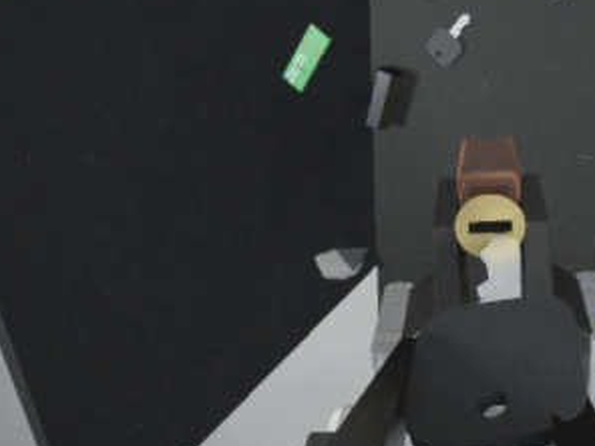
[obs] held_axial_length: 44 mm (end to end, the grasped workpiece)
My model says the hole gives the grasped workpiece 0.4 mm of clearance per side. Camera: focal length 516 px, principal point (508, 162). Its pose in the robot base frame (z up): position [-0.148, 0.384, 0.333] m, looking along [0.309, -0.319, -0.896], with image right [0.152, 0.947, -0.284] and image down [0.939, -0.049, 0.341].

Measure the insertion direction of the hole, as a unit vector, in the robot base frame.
[0.00, -0.33, -0.94]
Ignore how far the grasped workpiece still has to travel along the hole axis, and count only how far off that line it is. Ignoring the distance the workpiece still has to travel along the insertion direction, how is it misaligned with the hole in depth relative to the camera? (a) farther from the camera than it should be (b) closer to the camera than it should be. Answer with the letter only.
a
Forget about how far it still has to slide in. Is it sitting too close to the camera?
No
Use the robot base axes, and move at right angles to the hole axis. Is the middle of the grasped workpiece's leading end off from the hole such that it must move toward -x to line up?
yes
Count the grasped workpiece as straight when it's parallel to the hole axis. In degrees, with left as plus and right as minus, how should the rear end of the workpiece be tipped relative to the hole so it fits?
-3°
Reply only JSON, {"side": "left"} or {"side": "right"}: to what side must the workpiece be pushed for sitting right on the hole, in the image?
{"side": "left"}
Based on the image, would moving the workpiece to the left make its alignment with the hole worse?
No
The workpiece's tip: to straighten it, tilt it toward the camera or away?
Away, by 8°.
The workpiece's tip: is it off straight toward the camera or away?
Toward, by 8°.
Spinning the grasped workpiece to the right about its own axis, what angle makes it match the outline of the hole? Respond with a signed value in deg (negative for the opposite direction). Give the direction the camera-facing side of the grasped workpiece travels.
+9
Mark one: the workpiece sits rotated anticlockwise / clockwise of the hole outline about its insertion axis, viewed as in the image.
anticlockwise
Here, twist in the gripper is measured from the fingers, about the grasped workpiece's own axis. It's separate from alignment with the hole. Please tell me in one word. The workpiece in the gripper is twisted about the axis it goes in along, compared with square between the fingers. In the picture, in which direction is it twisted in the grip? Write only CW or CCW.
CCW
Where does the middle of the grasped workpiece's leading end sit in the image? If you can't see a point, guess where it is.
(499, 240)
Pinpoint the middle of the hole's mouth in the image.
(490, 227)
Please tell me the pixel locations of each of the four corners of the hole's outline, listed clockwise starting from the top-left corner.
(467, 221), (512, 219), (512, 232), (468, 234)
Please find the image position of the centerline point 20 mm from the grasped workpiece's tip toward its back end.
(497, 309)
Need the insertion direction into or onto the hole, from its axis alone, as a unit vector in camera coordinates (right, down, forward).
[-0.05, -0.31, 0.95]
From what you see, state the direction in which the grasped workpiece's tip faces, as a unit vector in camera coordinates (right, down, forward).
[0.00, -0.43, 0.90]
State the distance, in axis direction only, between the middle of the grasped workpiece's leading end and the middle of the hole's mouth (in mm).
1.5
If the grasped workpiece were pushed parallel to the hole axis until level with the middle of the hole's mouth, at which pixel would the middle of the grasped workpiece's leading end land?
(499, 236)
